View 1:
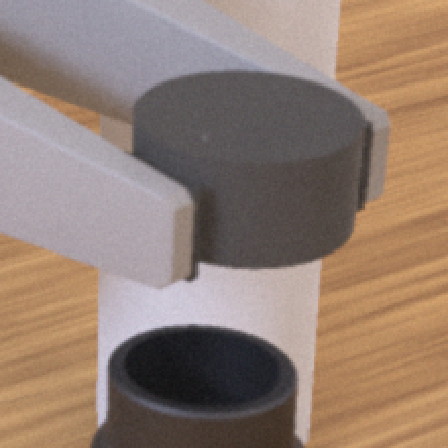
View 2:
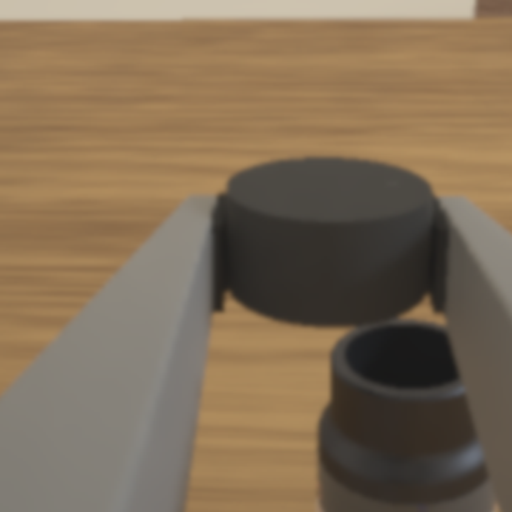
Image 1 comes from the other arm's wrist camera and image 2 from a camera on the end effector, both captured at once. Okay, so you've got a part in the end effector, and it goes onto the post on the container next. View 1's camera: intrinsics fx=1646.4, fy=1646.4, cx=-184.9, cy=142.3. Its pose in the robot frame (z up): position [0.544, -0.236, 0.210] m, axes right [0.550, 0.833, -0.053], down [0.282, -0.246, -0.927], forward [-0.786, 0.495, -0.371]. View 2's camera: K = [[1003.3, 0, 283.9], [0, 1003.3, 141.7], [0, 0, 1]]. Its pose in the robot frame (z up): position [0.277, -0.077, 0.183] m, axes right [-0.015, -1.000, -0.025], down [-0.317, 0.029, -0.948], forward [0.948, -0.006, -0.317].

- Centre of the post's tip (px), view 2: (407, 354)
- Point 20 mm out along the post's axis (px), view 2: (409, 235)
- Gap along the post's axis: 15.5 mm

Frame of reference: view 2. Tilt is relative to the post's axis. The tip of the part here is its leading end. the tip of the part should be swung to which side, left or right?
right
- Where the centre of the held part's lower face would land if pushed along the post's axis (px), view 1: (235, 320)
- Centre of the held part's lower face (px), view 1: (240, 216)

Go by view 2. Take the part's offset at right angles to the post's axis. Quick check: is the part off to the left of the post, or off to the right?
It's off to the left.

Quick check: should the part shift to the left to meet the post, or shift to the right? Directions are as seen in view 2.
It should shift to the right.
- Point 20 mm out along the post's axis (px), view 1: (207, 225)
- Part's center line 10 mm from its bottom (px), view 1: (245, 148)

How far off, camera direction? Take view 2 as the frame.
7.2 mm too close to the camera.

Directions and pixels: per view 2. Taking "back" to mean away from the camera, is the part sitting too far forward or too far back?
too far forward
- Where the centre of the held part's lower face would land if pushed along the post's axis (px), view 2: (328, 378)
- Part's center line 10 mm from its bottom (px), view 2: (328, 218)

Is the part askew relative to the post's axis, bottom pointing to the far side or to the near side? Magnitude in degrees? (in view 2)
3° to the near side
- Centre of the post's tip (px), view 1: (201, 366)
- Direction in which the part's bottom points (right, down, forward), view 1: [0.05, 0.90, 0.42]
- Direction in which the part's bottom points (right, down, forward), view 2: [-0.01, 0.96, 0.27]
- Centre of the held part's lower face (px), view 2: (327, 284)

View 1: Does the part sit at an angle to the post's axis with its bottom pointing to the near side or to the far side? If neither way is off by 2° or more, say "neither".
Far side

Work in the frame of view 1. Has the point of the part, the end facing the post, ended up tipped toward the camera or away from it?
Away from it

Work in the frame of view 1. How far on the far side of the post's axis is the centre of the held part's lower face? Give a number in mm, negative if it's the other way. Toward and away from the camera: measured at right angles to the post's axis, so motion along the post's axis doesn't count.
13.4
